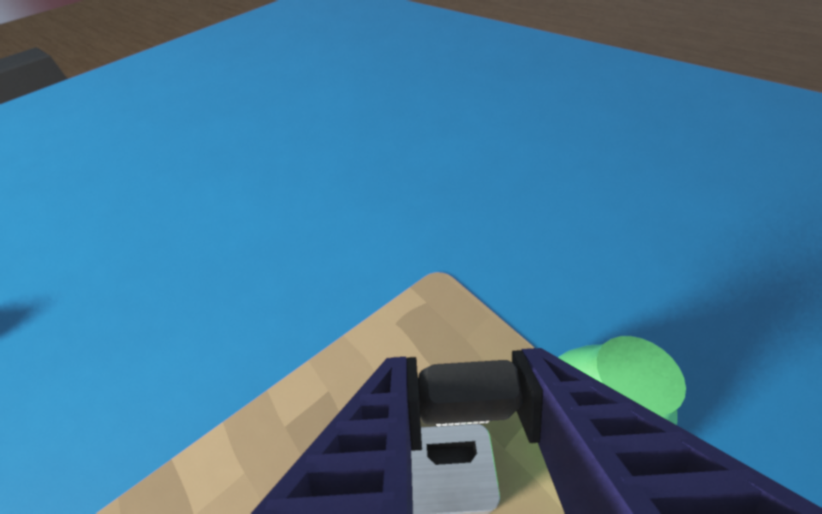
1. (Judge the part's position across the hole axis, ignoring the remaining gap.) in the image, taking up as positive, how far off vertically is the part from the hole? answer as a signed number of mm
-1.3 mm
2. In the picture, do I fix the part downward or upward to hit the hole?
Fix it upward in the picture.
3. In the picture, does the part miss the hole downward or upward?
It misses downward in the picture.
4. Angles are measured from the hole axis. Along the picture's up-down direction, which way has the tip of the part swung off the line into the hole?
Upward
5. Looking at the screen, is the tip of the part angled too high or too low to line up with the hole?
Too high
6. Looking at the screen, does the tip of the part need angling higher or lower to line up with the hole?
Lower
